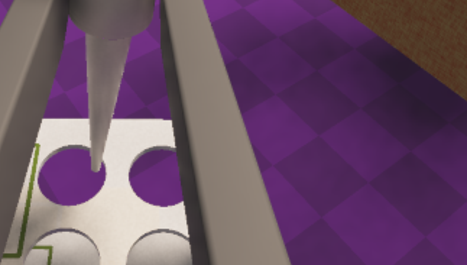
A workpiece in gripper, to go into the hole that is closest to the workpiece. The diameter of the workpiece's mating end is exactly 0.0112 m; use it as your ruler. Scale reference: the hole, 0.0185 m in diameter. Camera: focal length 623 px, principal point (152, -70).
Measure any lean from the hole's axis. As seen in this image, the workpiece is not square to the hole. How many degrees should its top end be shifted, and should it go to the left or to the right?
5 degrees, to the left
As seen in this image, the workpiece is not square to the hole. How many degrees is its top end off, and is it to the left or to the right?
5 degrees, to the right
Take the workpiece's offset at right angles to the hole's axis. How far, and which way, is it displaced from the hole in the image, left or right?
6.2 mm right
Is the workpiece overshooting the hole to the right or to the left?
right
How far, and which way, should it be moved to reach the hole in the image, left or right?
6.2 mm left
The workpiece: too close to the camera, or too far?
Too close
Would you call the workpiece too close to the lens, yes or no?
Yes
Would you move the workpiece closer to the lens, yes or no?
No
